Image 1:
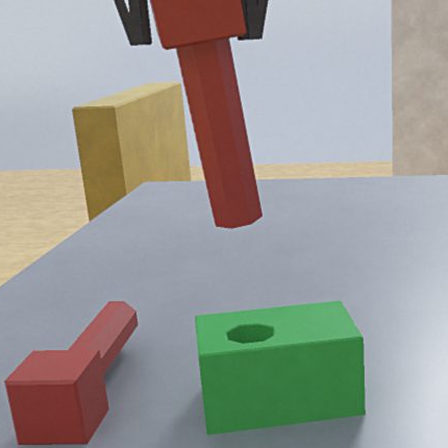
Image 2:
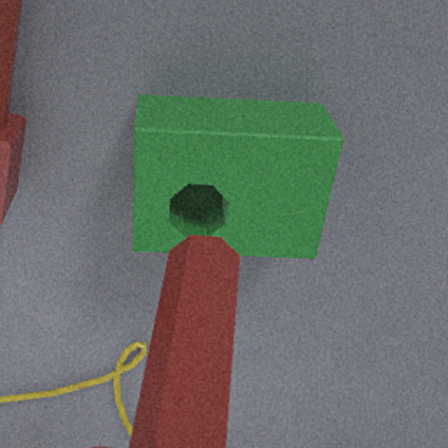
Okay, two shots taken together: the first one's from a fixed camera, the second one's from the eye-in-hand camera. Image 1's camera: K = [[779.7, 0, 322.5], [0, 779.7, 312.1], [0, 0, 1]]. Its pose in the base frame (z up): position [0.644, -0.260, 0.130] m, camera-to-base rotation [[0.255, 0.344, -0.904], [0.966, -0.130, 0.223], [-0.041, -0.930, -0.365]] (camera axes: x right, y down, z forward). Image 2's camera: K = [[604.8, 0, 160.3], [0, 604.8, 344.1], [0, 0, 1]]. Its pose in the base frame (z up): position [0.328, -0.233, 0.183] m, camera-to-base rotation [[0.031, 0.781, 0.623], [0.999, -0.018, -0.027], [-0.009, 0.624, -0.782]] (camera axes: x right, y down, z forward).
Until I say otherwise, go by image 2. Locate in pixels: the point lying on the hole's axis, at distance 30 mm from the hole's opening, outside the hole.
(203, 269)
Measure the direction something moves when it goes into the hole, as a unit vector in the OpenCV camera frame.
[0.01, -0.62, 0.78]
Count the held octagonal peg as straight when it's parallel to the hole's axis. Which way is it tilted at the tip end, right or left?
right
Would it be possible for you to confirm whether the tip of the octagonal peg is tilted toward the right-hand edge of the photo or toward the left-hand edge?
It is tilted toward the right-hand edge.
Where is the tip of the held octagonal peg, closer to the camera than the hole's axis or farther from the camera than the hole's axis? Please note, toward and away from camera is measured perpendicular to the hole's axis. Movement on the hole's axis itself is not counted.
Closer
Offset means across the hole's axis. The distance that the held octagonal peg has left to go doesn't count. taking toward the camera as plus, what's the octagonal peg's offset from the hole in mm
+6.2 mm
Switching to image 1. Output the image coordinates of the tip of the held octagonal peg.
(237, 217)
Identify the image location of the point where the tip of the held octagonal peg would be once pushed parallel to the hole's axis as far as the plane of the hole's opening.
(246, 326)
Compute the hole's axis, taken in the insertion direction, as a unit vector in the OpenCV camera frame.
[0.04, 0.93, 0.37]
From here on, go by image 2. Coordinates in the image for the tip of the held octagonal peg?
(203, 264)
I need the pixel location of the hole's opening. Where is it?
(198, 212)
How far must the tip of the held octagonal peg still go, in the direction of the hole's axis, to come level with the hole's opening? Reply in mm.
38.1 mm
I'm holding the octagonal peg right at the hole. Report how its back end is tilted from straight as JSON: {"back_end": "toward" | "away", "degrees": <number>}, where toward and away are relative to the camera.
{"back_end": "away", "degrees": 6.8}
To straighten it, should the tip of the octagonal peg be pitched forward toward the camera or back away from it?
The tip should be pitched back away from the camera.
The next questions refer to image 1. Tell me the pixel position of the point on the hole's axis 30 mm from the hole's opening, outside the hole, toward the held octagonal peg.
(243, 246)
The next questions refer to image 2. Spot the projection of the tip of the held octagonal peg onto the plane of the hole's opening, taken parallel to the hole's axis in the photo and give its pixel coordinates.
(197, 191)
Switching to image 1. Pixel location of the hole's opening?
(250, 332)
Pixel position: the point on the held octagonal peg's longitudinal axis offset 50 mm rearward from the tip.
(205, 61)
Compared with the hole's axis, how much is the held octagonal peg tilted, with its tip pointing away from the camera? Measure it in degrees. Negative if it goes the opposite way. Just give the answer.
8.5
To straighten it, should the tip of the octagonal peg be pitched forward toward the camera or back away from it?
The tip should be pitched forward toward the camera.
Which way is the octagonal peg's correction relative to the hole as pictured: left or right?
Right
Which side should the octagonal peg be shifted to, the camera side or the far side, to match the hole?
The camera side, 6.1 mm.
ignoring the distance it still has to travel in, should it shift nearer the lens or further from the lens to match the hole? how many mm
nearer the lens, 6.1 mm
